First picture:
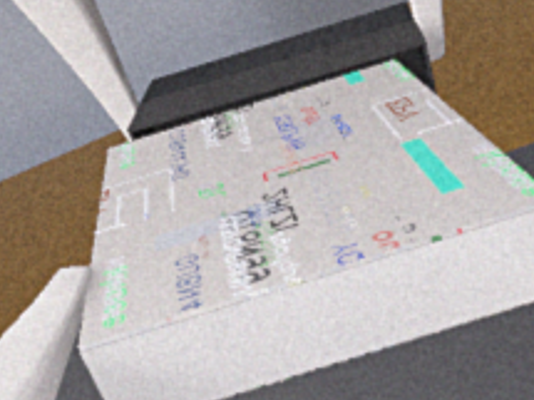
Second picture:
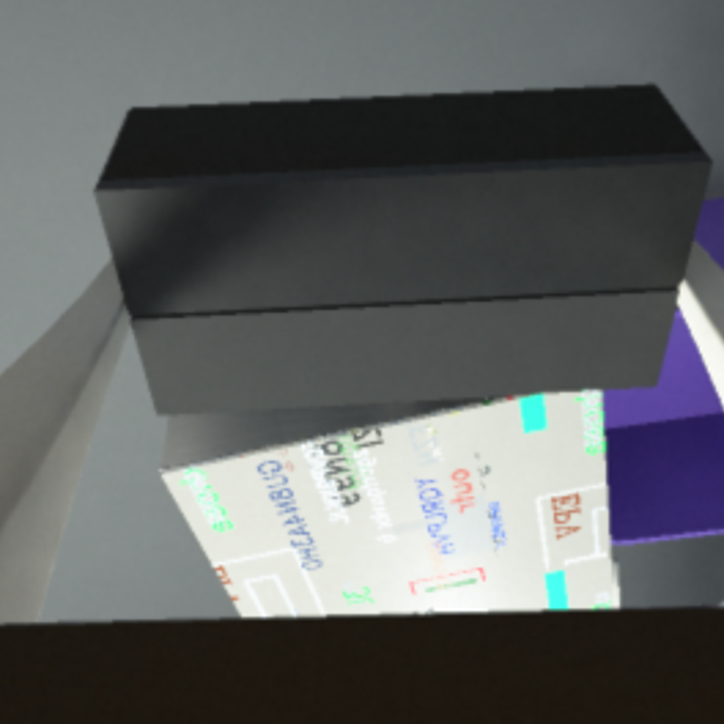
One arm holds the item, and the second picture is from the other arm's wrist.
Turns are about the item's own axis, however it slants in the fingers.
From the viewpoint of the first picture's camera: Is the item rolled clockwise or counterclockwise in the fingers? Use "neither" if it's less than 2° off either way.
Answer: Counterclockwise
